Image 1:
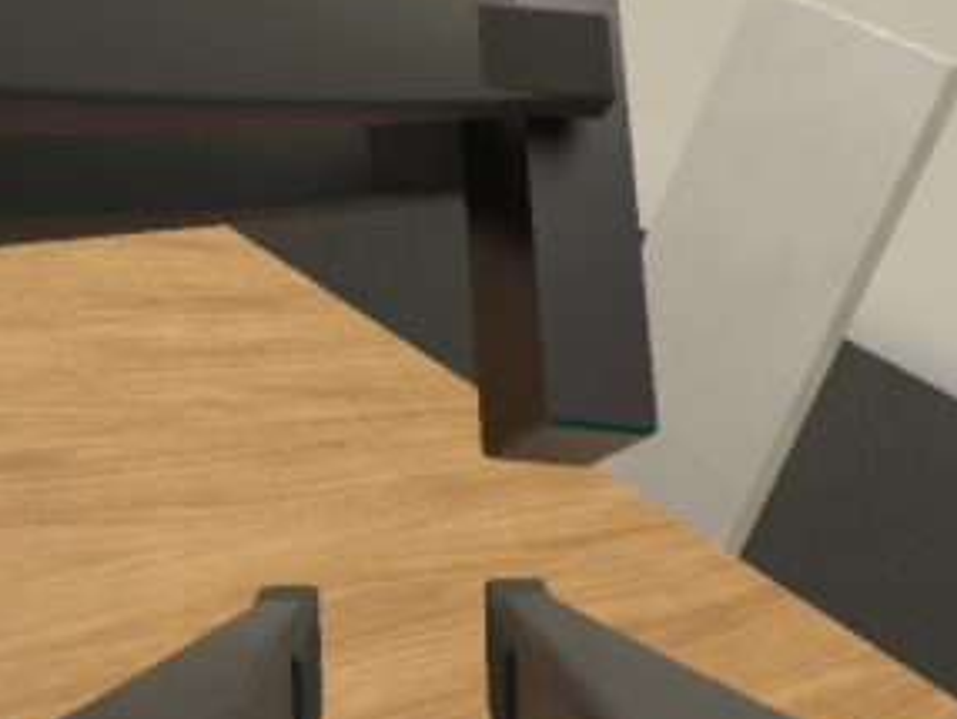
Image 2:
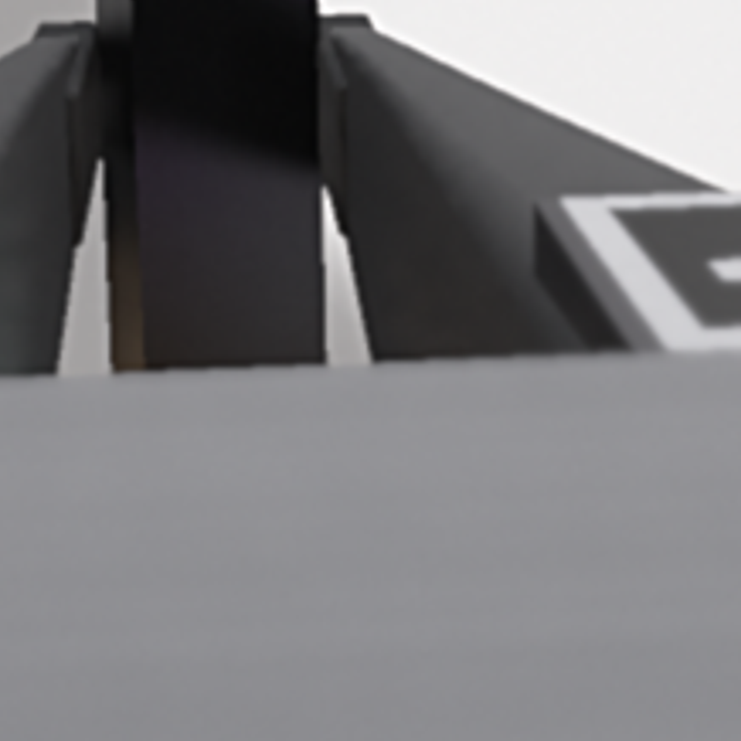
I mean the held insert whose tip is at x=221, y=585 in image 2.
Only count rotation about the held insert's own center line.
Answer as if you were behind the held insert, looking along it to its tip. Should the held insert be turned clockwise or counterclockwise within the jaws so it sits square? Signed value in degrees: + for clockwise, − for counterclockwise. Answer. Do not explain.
14
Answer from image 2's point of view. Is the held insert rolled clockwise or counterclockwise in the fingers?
counterclockwise
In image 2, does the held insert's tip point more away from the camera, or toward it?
away
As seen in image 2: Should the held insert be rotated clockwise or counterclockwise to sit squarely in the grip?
clockwise
